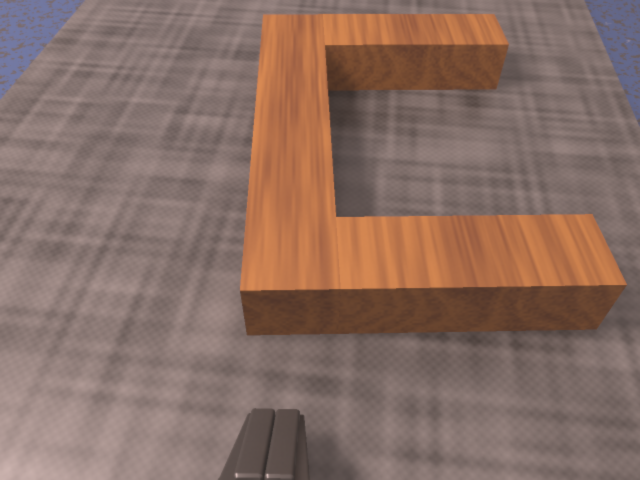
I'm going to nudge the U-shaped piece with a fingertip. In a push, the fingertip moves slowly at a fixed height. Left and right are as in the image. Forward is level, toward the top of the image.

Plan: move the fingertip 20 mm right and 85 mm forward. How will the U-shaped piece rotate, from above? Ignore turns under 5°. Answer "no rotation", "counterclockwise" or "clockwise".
no rotation

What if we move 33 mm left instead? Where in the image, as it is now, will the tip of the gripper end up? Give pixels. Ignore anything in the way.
(134, 438)
